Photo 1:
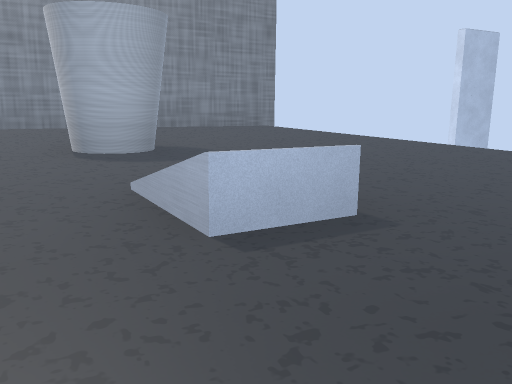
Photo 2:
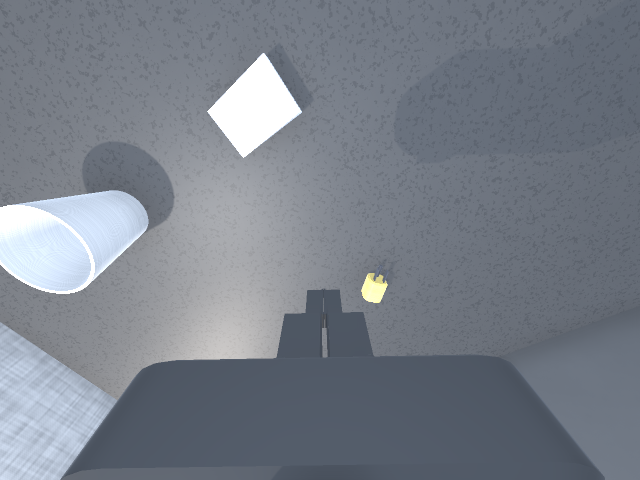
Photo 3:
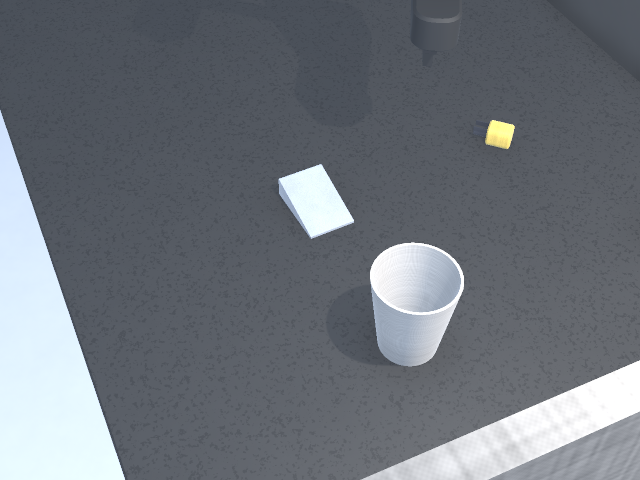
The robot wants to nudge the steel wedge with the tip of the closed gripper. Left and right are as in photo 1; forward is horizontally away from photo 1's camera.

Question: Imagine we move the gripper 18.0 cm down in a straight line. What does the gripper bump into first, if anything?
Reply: The table
